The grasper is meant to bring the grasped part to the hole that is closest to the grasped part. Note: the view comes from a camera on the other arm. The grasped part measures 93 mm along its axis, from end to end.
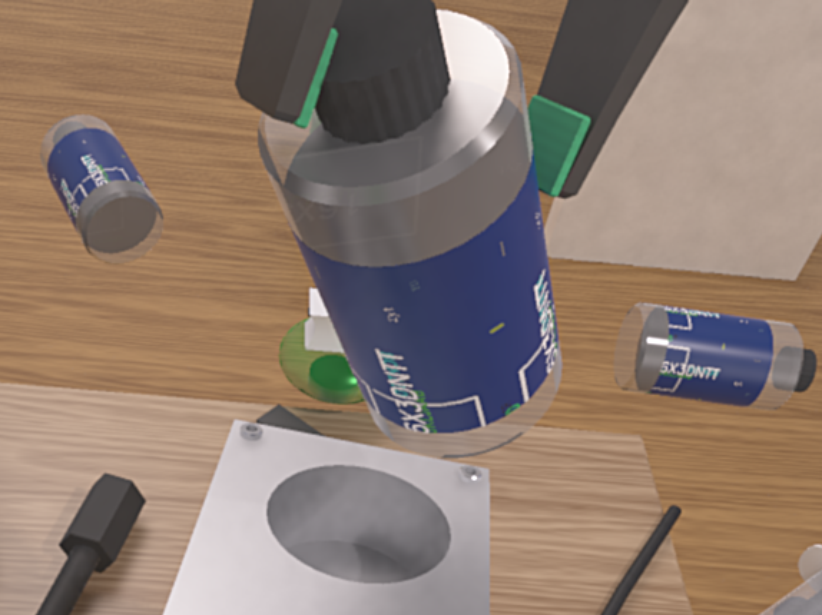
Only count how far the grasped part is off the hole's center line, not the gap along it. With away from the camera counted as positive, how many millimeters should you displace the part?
-10.1 mm
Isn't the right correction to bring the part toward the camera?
Yes
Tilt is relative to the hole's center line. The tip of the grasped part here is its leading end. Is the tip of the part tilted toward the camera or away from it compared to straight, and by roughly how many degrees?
Away from the camera, 28°
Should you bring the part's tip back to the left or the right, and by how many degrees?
The left, 19°
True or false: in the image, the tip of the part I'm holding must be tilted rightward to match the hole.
False
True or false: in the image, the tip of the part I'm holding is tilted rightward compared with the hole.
True
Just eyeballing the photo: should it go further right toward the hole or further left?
It should go further left.
